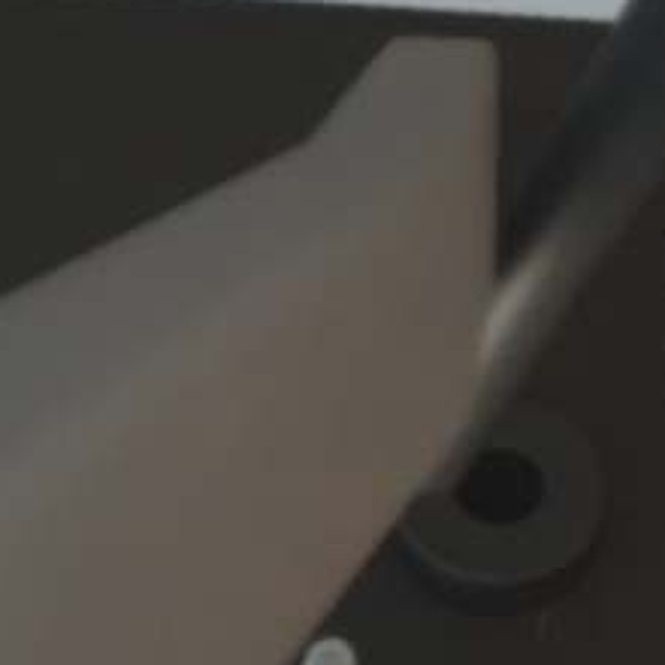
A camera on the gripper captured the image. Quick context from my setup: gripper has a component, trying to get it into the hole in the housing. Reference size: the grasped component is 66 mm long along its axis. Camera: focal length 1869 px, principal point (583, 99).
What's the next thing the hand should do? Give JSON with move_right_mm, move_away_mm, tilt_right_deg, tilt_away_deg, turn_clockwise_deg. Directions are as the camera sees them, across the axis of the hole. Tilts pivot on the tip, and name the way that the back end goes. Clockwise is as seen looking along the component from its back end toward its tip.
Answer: {"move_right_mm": 5.8, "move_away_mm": 3.5, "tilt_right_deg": -17, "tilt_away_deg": 5, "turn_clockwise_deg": 0}
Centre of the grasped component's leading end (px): (427, 452)
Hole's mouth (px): (499, 482)
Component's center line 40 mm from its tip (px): (604, 157)
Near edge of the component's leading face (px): (425, 493)
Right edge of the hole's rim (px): (543, 482)
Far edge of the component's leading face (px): (429, 413)
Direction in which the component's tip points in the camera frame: [-0.34, 0.60, 0.72]
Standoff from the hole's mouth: 10 mm
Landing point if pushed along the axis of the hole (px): (429, 520)
